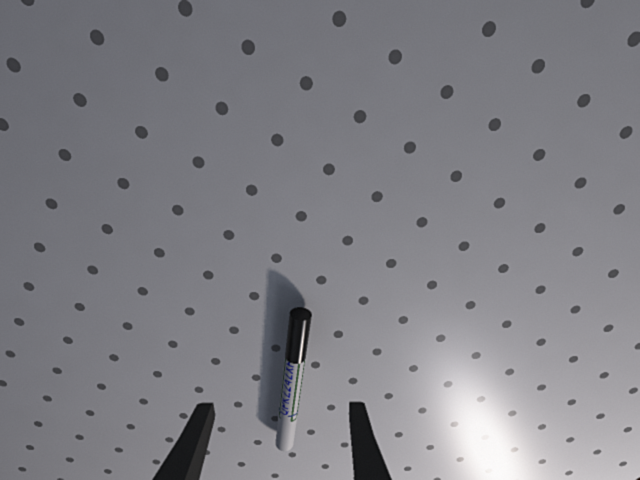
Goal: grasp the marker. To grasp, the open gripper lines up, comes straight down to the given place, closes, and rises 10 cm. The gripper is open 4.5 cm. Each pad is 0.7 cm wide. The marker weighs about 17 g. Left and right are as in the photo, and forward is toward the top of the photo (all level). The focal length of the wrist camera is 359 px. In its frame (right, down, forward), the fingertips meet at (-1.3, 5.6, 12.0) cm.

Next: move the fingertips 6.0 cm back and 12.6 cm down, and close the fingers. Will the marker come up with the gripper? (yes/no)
yes

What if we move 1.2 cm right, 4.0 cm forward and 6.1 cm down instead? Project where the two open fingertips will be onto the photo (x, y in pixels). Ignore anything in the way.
(266, 226) and (368, 226)

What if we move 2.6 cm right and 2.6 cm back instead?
(295, 458) and (417, 457)

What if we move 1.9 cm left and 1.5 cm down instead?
(172, 375) and (293, 374)

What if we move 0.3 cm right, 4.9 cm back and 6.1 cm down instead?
(260, 376) and (342, 376)
